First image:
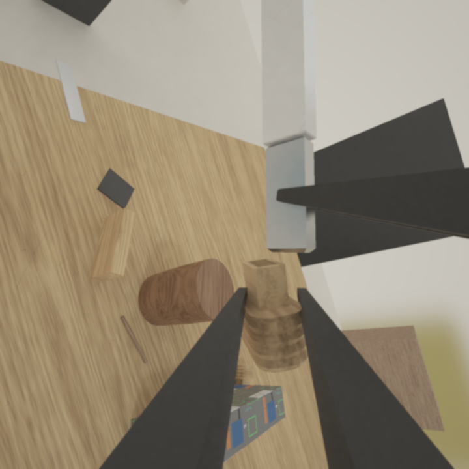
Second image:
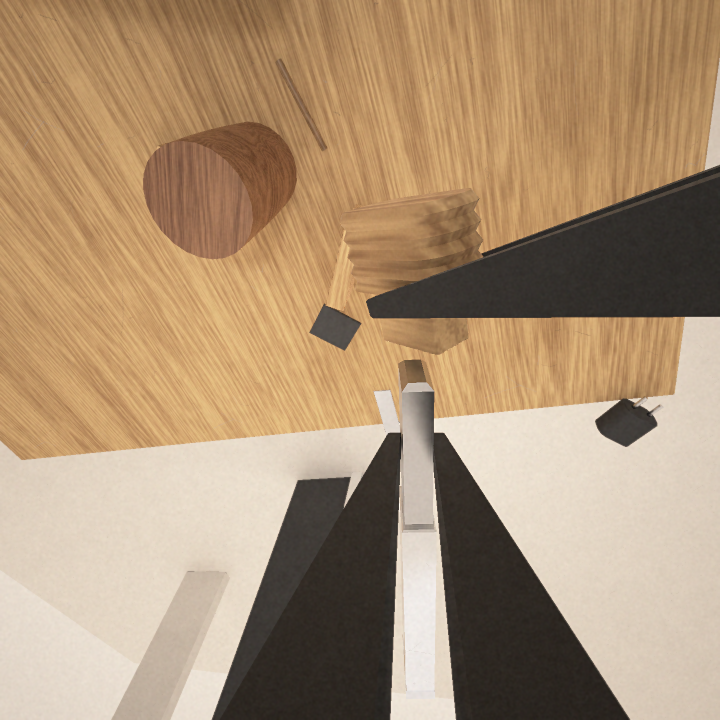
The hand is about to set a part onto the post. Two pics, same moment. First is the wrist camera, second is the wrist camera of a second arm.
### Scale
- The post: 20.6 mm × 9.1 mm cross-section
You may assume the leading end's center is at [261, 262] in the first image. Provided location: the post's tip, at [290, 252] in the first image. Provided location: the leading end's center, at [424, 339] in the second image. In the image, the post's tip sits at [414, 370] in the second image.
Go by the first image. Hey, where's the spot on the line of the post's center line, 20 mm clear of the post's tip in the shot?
[291, 295]

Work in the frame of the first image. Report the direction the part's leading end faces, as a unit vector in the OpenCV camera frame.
[-0.12, -0.99, -0.05]

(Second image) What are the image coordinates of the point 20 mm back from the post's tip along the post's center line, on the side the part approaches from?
[414, 306]

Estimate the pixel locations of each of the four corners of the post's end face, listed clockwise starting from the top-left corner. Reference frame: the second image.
[404, 360], [420, 359], [426, 382], [408, 383]

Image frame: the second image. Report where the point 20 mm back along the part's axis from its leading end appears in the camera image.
[414, 280]

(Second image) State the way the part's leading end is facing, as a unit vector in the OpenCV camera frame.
[0.21, 0.89, 0.40]

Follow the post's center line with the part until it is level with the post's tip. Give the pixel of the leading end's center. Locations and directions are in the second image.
[424, 353]

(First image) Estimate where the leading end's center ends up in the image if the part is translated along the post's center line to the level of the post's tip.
[261, 252]

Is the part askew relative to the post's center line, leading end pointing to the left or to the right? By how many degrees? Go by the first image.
Left, 6 degrees

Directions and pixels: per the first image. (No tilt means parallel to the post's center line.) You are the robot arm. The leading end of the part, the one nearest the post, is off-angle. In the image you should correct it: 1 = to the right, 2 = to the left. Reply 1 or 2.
1

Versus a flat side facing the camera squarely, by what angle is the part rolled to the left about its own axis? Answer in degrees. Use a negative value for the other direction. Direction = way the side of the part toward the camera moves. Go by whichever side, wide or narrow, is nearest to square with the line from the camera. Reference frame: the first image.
-16

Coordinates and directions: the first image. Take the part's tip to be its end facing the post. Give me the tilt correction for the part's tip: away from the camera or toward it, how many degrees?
Away from the camera, 7°

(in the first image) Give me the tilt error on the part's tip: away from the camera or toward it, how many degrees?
Toward the camera, 7°

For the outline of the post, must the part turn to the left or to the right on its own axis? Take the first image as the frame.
Right

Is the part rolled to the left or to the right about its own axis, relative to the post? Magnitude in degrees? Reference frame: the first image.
Left, 39 degrees

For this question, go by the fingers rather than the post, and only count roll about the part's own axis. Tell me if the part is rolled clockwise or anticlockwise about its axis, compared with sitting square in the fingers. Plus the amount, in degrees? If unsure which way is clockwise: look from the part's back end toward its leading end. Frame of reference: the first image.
Clockwise, 18 degrees

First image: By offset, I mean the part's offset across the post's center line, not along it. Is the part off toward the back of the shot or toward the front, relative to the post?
Toward the back

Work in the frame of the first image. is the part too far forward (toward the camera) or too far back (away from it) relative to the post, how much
too far back, 3.4 mm

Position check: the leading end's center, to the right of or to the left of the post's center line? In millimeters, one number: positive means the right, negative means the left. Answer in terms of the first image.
-13.5
